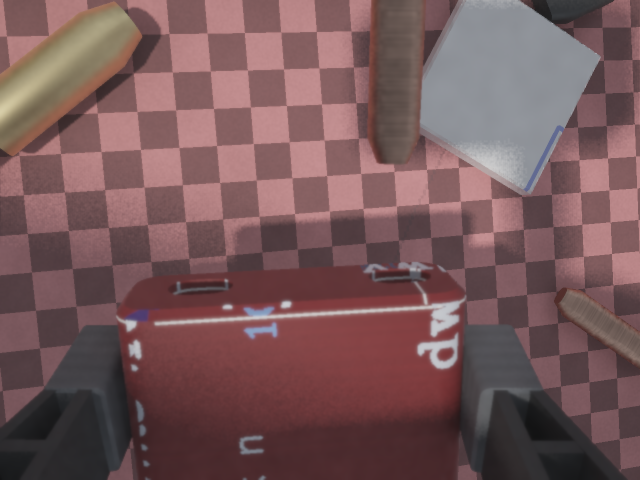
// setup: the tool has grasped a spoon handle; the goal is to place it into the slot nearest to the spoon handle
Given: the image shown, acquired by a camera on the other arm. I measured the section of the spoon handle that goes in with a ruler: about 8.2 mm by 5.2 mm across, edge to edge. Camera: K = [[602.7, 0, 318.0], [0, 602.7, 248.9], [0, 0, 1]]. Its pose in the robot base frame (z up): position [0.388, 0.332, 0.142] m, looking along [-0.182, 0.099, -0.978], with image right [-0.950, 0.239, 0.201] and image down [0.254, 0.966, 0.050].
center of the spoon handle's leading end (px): (392, 163)
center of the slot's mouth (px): (399, 275)
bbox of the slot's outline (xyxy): [368, 268, 431, 283]
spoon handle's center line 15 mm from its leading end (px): (396, 65)
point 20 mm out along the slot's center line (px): (401, 149)
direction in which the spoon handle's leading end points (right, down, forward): [-0.01, 0.96, 0.27]
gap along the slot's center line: 17.3 mm
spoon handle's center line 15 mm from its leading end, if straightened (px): (392, 65)
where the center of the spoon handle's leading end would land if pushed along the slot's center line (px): (391, 265)
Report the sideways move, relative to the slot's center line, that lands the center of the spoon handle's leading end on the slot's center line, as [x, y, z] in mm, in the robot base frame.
[0.6, 1.1, 5.1]
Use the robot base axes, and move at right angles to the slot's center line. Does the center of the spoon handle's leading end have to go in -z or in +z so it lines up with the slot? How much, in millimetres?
+z, 5.1 mm
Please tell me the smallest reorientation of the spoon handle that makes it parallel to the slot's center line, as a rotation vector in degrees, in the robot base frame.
[0, 0, 2]
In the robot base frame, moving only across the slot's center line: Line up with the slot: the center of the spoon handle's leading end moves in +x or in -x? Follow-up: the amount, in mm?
+x, 0.6 mm
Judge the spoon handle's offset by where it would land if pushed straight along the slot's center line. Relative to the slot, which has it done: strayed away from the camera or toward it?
away
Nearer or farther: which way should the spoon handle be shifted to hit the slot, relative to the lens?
Nearer
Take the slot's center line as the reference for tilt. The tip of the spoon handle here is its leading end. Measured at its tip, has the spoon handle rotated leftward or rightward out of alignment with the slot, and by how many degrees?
Leftward, 1.8°
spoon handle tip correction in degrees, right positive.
1.8
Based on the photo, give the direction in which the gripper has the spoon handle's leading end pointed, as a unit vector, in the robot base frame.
[0.20, 0.96, -0.22]
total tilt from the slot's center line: 1.9 deg
